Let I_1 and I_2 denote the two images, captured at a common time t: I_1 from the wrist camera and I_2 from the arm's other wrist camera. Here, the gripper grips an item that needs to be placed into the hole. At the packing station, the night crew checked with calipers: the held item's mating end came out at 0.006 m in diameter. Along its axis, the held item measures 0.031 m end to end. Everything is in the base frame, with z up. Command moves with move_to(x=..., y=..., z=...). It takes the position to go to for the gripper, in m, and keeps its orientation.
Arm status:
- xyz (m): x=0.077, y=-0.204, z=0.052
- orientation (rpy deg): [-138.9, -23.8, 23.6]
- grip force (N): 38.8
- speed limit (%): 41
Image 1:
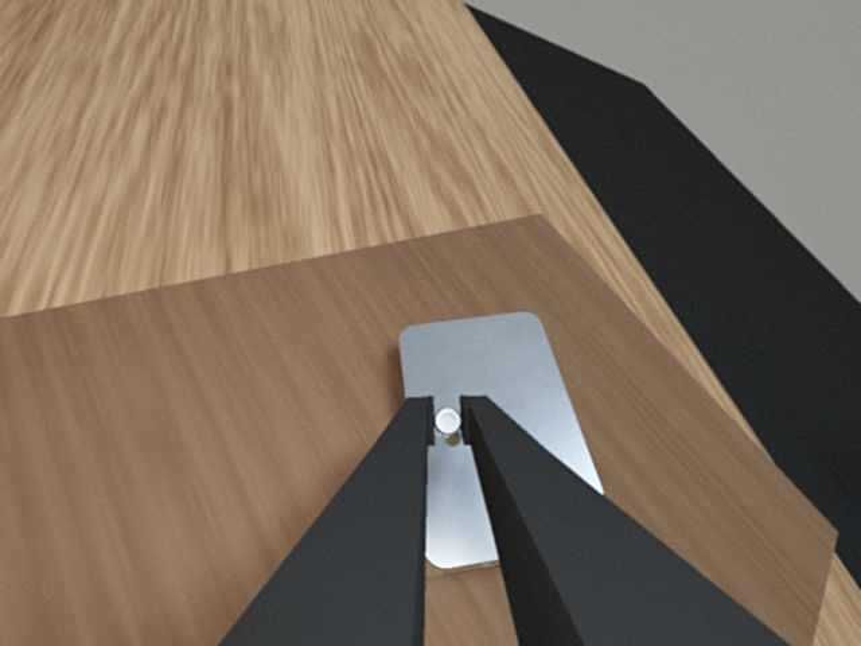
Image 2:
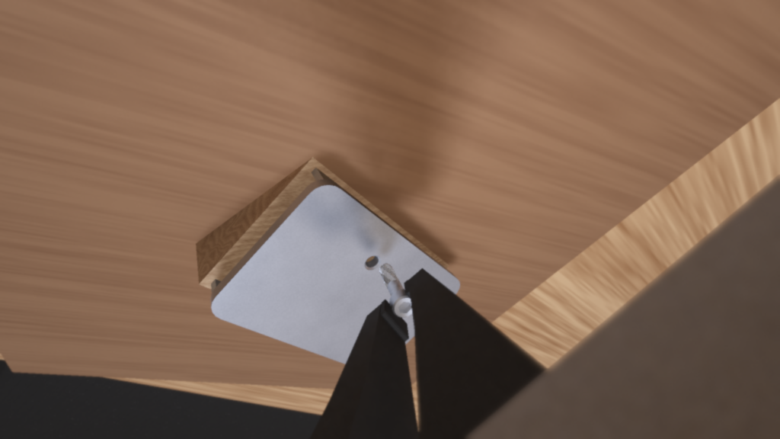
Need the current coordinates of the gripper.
x=0.077, y=-0.204, z=0.052

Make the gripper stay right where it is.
move_to(x=0.077, y=-0.204, z=0.052)
